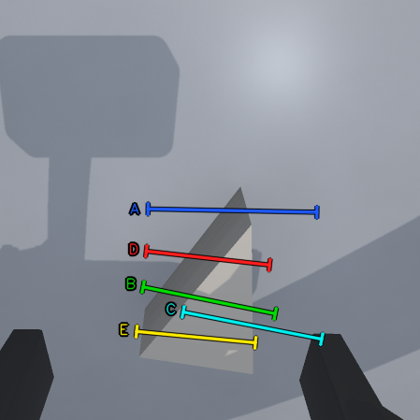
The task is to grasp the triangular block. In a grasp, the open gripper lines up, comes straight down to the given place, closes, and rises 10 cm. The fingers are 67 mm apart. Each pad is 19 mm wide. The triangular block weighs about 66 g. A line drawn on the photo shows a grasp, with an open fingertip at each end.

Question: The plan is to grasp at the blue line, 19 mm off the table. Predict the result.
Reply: It's held firmly, and lifts cleanly.
